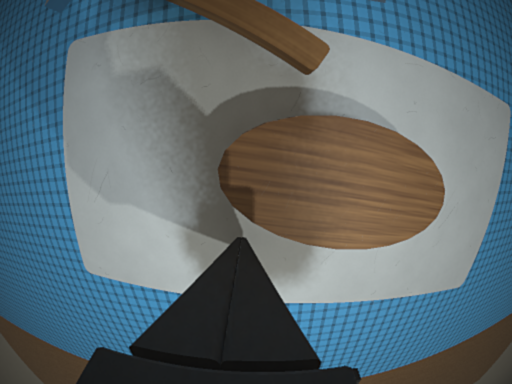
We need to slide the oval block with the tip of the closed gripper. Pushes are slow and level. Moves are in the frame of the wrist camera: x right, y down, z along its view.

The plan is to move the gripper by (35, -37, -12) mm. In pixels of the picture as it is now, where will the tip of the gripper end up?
(293, 192)

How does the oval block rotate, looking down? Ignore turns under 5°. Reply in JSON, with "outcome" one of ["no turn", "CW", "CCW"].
{"outcome": "CW"}
